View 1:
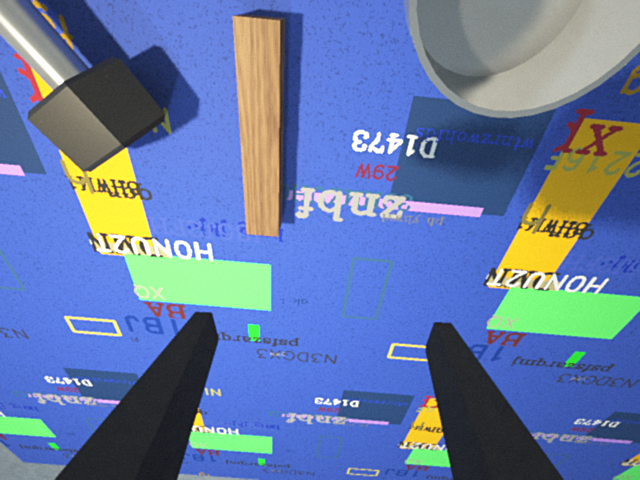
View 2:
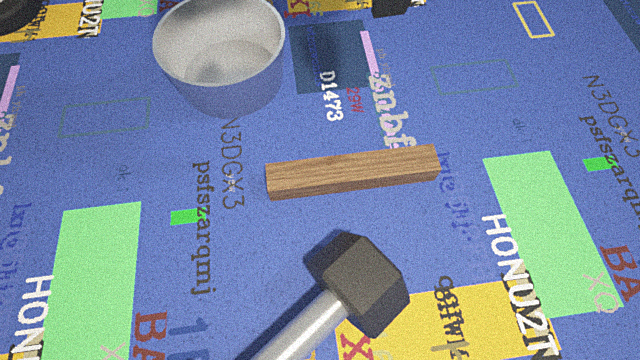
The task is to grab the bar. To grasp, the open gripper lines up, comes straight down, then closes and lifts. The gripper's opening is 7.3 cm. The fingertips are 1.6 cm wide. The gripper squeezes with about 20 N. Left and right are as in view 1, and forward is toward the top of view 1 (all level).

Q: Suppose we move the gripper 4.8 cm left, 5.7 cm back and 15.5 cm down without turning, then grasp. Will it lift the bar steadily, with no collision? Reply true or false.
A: true

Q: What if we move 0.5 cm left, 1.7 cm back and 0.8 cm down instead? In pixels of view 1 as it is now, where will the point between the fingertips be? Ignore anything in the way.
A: (308, 339)

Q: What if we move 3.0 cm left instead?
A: (234, 327)

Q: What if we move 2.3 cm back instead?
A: (321, 368)

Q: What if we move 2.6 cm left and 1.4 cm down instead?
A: (253, 297)

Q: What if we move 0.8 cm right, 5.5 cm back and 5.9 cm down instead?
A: (338, 308)

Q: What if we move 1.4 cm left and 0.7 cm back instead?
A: (283, 342)

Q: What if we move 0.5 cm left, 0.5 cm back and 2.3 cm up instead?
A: (302, 404)

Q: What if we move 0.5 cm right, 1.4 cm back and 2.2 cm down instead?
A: (334, 307)
